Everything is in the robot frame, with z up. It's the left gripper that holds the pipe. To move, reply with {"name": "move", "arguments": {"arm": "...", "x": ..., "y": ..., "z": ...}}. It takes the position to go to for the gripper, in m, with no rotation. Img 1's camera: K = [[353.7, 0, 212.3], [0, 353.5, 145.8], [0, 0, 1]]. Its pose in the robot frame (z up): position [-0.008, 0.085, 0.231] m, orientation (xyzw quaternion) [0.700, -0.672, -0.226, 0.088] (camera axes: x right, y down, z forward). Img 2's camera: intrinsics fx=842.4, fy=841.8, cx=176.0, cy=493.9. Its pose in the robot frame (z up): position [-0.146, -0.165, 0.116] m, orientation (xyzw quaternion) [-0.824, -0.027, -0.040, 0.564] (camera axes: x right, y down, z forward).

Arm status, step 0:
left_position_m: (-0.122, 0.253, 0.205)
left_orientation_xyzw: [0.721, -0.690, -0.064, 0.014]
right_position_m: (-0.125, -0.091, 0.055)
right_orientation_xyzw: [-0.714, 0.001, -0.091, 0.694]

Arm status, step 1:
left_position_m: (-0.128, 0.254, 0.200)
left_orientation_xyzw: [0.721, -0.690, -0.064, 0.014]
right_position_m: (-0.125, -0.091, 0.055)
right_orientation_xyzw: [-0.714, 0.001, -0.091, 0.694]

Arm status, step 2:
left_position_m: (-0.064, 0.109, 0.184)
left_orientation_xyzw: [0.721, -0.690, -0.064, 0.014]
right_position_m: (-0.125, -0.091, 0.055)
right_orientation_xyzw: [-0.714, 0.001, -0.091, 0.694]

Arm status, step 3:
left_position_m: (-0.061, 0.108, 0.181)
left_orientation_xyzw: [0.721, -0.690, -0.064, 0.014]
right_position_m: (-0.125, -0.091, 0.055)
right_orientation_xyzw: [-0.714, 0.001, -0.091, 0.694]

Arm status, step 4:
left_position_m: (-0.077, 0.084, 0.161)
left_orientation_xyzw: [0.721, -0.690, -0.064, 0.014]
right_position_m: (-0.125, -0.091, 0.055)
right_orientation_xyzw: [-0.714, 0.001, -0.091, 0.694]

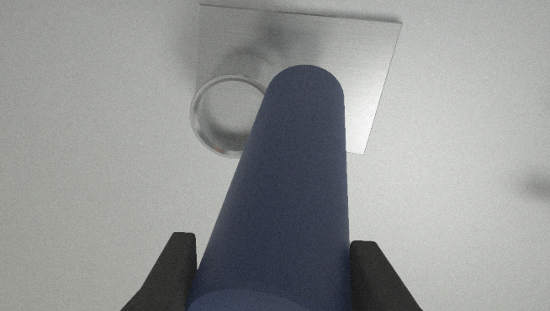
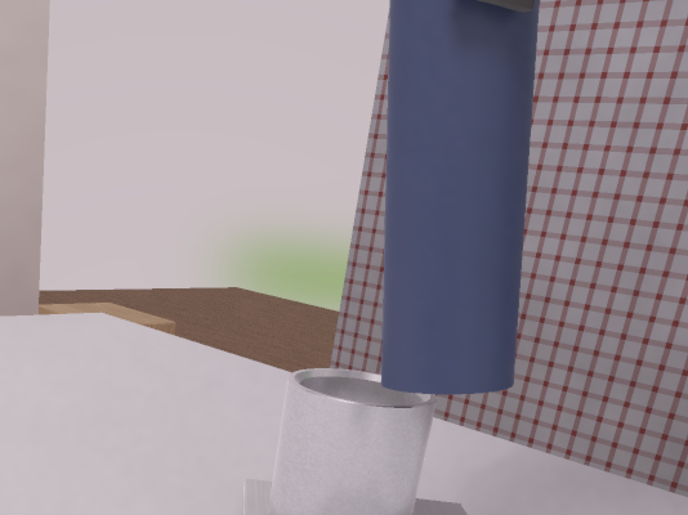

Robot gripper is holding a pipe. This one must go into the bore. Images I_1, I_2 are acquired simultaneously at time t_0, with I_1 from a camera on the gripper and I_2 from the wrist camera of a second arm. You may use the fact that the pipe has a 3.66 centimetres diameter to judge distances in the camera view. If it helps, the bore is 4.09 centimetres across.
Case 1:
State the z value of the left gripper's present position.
0.161

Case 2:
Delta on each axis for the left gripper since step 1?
(0.051, -0.170, -0.039)

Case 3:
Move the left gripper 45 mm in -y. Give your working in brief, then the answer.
Now at (-0.077, 0.084, 0.161)
Move by (0.000, -0.045, 0.000)
x: -0.077 + 0.000 = -0.077
y: 0.084 - 0.045 = 0.039
z: 0.161 + 0.000 = 0.161
So: {"name": "move", "arguments": {"arm": "left", "x": -0.077, "y": 0.039, "z": 0.161}}
